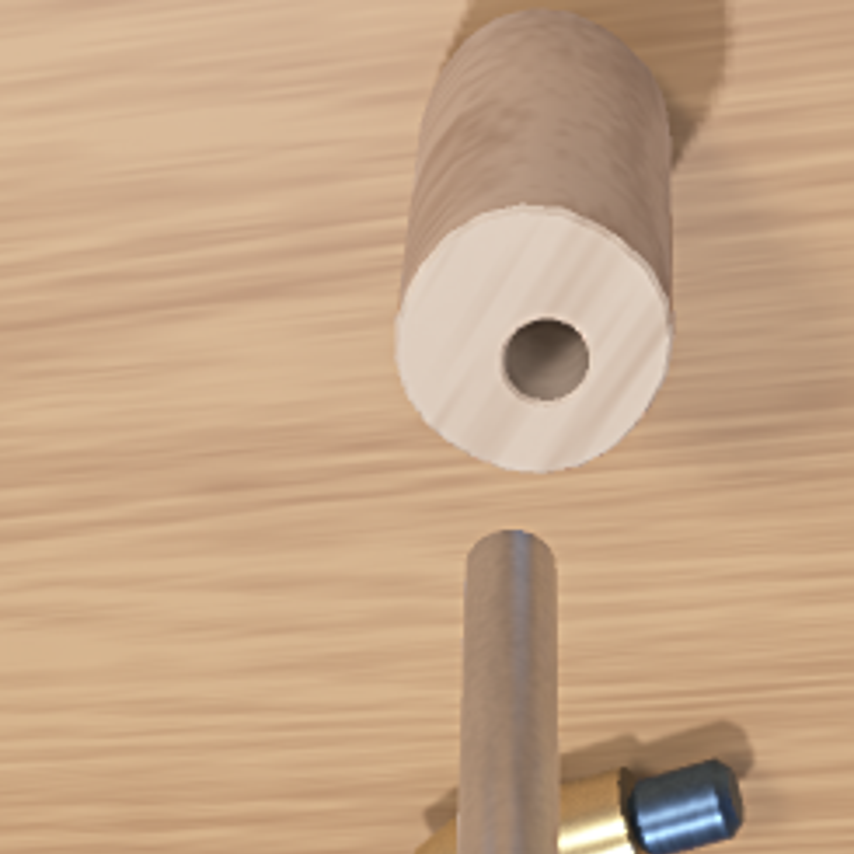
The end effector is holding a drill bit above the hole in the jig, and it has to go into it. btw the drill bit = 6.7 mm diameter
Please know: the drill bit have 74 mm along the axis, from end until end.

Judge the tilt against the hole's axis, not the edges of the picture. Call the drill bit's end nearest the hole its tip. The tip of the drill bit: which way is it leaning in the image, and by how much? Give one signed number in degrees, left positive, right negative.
1.8°
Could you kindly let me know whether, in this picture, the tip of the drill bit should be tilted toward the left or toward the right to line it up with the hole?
The tip should be tilted toward the right.
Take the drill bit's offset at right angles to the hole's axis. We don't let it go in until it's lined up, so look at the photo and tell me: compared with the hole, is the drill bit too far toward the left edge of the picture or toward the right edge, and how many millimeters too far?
Toward the left edge, 2 mm
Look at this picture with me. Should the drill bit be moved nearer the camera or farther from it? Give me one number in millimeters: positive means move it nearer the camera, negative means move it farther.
-11 mm
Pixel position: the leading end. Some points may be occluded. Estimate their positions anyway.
x=510, y=563
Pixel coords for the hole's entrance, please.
x=546, y=363
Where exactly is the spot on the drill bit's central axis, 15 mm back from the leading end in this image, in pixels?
x=509, y=708
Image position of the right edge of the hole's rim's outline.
x=589, y=365
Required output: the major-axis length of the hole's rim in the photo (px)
86
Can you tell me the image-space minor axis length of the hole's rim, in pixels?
81
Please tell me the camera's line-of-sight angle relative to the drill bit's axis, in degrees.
38.0
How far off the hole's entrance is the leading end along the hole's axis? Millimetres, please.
42 mm
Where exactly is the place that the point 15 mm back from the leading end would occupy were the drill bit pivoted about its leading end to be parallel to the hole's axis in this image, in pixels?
x=502, y=705
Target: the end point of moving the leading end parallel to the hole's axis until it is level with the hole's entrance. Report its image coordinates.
x=529, y=241
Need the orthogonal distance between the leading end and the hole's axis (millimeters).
11
